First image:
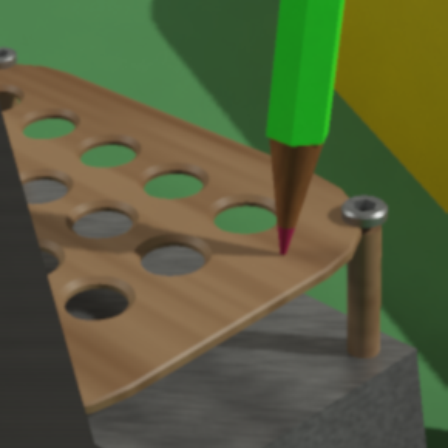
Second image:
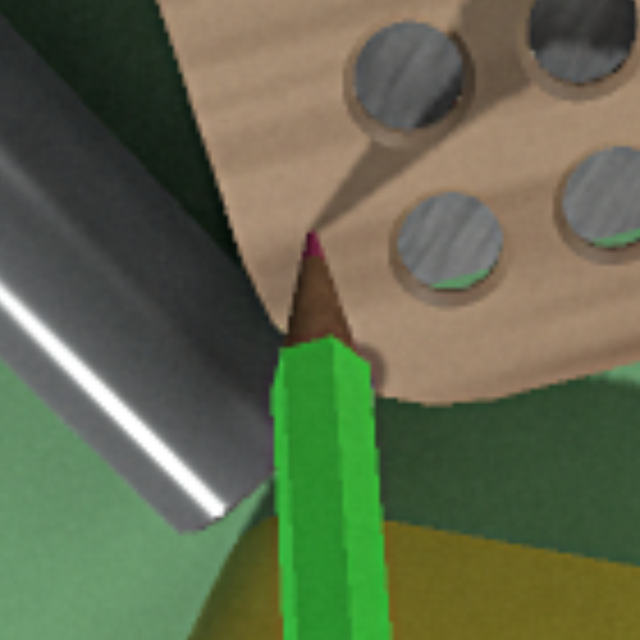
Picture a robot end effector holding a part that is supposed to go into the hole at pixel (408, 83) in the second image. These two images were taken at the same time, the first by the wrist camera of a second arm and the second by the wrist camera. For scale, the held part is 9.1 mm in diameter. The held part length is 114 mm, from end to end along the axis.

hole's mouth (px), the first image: (172, 254)
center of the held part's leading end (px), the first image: (283, 253)
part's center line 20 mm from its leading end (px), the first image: (296, 135)
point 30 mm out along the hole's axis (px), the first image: (160, 87)
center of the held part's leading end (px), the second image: (311, 234)
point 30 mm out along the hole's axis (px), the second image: (420, 250)
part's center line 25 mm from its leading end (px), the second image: (322, 414)
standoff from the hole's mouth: 0.2 mm
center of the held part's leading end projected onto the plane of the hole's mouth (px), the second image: (311, 233)
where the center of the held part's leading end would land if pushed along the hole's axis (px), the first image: (283, 255)
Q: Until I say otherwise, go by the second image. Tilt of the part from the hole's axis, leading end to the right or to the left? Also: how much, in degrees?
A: 2° left
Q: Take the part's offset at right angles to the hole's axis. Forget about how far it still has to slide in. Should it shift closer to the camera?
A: Yes
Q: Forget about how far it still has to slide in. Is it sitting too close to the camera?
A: No
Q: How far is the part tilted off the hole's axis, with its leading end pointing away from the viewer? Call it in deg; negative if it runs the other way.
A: -9
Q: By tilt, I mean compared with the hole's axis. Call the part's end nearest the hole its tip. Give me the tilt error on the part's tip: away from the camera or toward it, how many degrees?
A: Toward the camera, 9°
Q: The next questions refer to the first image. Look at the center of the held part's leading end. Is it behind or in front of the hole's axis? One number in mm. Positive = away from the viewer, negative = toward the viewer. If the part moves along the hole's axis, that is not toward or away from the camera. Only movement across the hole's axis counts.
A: -1.0
